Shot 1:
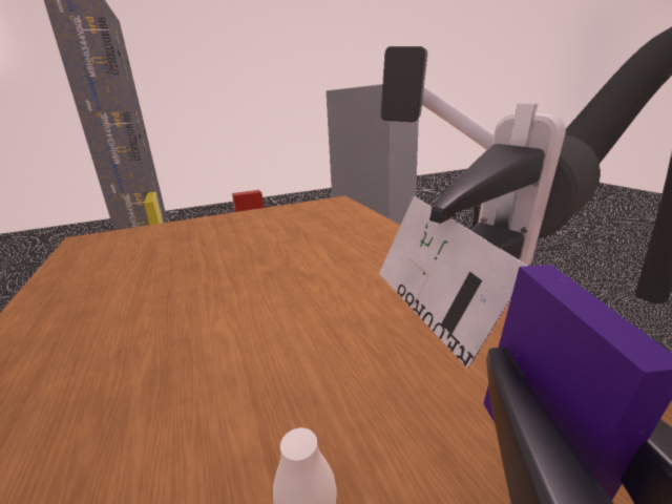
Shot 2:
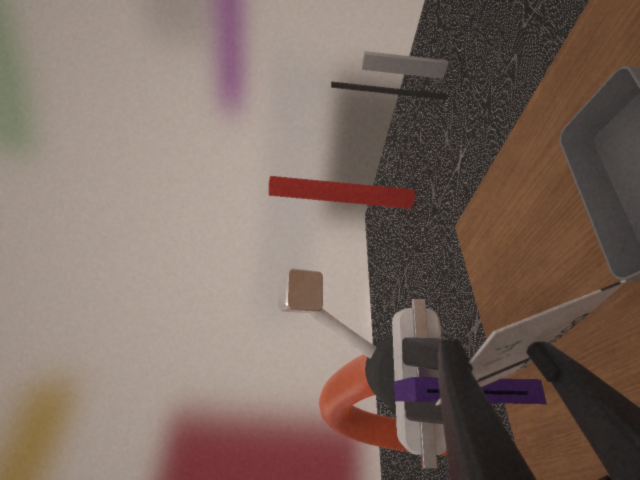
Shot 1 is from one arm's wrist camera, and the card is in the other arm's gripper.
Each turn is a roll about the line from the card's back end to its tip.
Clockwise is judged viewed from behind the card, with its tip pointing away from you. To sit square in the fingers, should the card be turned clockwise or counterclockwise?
clockwise
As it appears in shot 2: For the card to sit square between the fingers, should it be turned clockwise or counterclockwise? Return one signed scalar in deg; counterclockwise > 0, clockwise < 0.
-20
